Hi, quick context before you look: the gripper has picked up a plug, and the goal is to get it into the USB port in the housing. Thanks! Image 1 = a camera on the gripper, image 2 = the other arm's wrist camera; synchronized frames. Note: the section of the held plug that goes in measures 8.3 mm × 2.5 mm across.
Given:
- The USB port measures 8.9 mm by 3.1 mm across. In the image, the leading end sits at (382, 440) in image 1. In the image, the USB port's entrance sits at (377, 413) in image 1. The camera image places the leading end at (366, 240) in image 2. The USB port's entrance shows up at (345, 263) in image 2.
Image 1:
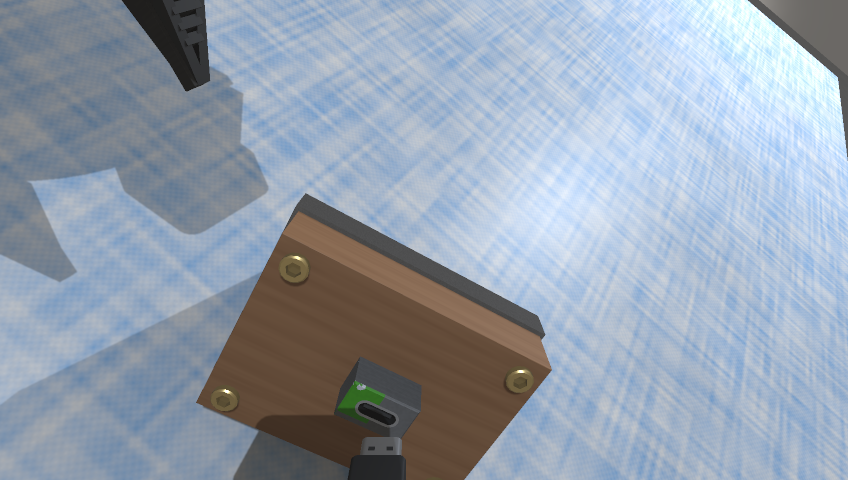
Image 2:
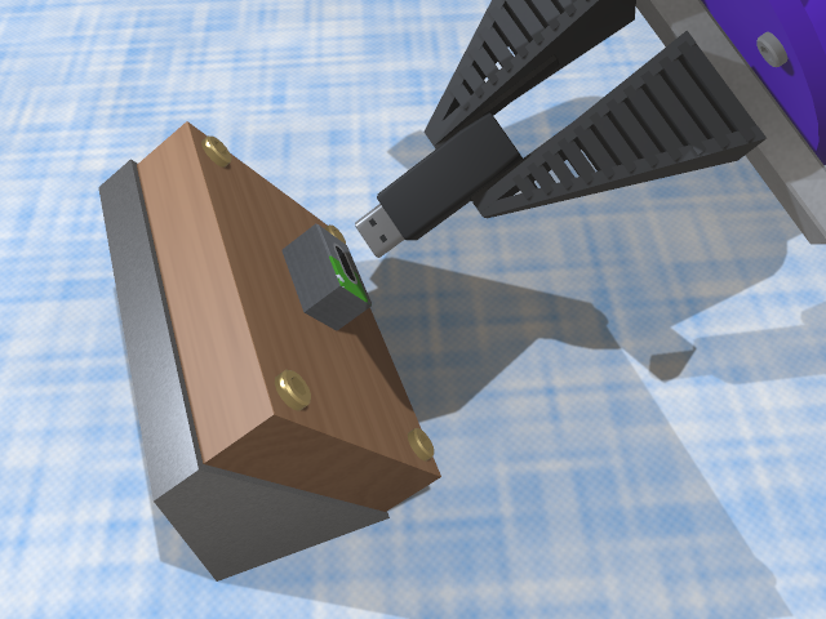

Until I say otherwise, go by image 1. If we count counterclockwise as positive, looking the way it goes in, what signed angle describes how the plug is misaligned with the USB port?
30°
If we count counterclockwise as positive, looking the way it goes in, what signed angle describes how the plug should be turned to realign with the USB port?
-30°
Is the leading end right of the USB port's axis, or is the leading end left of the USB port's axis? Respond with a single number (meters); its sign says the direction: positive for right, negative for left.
0.002
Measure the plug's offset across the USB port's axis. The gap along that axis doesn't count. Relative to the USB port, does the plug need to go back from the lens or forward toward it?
Forward toward the lens, 2 mm.
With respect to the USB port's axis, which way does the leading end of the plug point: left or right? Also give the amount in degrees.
0 degrees
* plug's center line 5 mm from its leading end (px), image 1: (380, 459)
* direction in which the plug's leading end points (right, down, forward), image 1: [0.00, -0.36, 0.93]
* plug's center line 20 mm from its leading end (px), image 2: (450, 177)
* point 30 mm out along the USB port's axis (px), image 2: (474, 167)
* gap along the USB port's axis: 0.005 m
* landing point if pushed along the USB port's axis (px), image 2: (345, 256)
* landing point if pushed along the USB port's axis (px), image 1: (384, 422)
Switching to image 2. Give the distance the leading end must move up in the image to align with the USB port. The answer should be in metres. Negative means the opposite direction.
-0.001
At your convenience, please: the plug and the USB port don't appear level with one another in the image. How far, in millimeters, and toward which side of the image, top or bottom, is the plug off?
Toward the top, 1 mm
